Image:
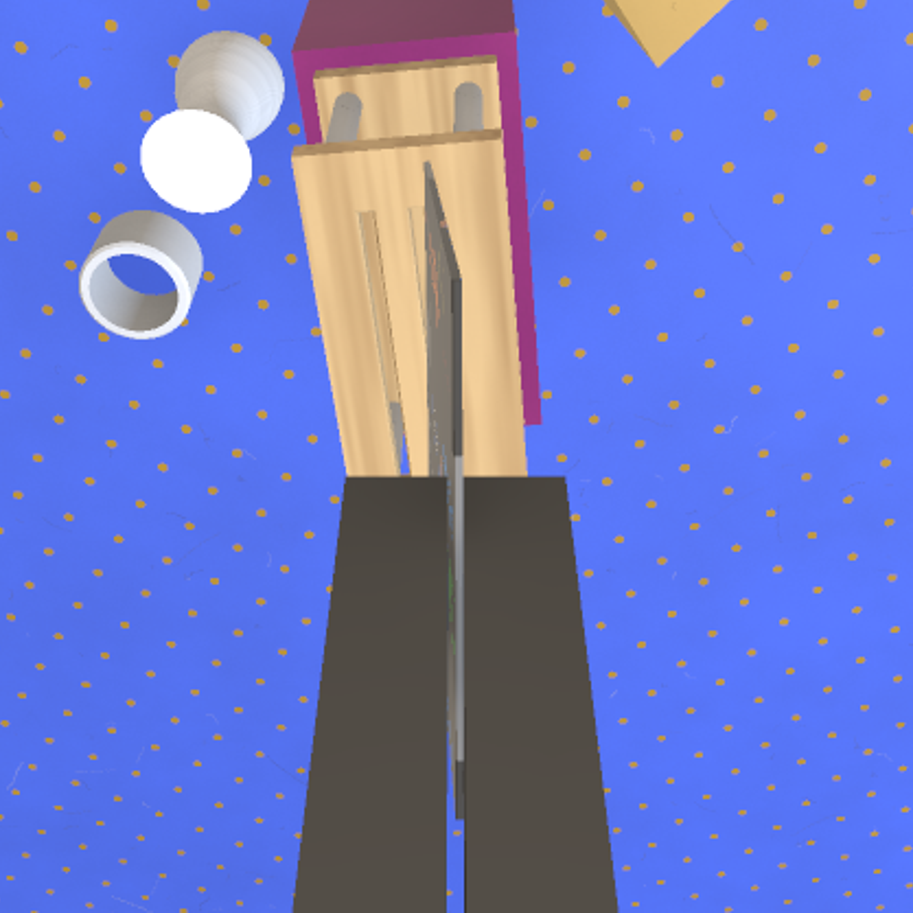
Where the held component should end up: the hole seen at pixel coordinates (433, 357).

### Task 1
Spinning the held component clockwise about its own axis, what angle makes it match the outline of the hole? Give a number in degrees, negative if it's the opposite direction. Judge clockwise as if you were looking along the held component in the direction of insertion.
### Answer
-5

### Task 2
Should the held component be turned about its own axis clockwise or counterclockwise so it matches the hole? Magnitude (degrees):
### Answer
5 degrees counterclockwise

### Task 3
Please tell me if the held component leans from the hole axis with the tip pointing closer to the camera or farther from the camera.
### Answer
Farther

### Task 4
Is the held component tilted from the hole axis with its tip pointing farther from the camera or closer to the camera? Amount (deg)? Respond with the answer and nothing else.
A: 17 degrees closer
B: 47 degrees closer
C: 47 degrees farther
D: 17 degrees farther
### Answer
D

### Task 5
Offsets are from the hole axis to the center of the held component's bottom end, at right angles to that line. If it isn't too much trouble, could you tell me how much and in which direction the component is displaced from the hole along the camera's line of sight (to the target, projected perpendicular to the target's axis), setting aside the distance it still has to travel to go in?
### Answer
11 mm toward the camera

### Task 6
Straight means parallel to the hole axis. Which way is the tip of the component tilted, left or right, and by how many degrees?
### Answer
Left, 2 degrees

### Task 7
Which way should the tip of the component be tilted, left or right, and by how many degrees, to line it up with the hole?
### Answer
Right, 2 degrees

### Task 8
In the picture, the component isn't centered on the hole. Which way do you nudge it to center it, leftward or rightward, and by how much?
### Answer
Rightward, 1 mm
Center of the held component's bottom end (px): [429, 334]
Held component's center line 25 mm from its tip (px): [434, 379]
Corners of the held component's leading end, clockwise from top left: [424, 170], [430, 170], [434, 486], [428, 487]
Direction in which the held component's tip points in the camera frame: [-0.05, -0.29, 0.96]

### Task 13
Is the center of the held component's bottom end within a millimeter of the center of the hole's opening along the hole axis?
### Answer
No
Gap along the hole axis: 12 mm
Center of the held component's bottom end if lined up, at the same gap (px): [432, 395]
